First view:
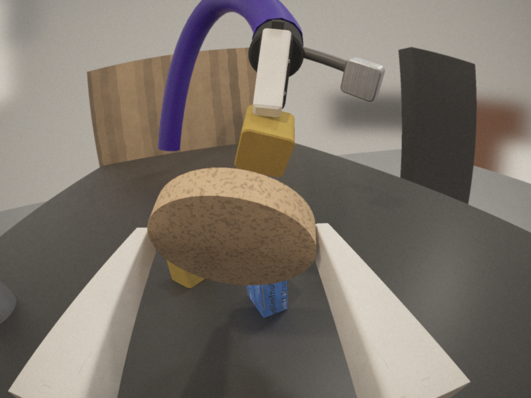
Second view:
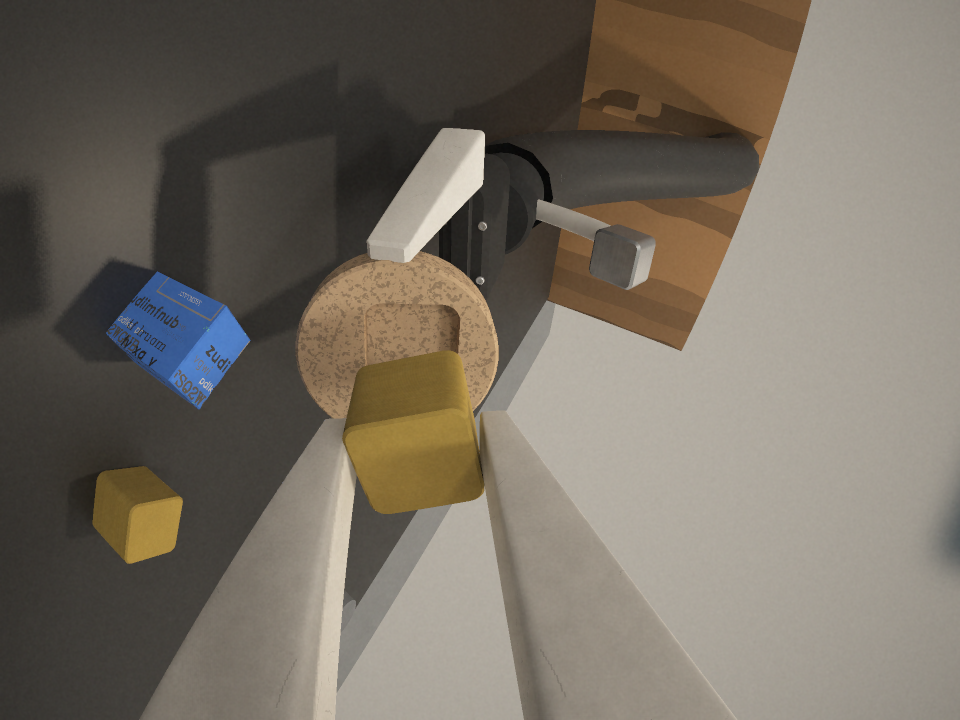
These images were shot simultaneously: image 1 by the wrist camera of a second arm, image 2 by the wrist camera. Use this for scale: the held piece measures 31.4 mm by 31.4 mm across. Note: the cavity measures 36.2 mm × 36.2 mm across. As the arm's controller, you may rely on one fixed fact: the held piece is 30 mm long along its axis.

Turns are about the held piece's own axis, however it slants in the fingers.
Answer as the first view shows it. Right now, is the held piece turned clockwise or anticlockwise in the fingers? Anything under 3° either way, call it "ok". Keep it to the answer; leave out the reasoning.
Clockwise

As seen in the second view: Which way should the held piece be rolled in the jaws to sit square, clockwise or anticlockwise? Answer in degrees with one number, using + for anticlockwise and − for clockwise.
-9.8

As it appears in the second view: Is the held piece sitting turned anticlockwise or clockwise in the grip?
Anticlockwise
